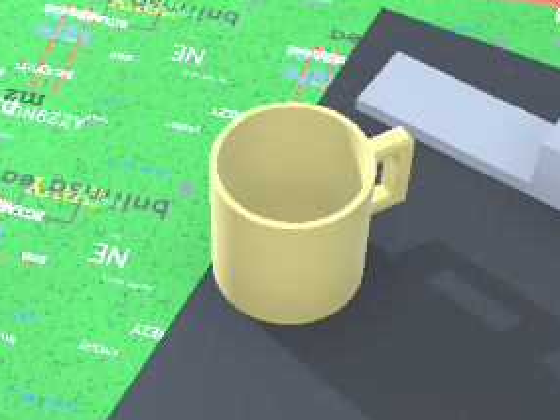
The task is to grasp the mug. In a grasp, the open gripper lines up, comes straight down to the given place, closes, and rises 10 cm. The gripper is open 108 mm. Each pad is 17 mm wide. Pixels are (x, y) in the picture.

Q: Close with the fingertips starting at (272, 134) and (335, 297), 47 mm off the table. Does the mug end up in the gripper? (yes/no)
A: yes
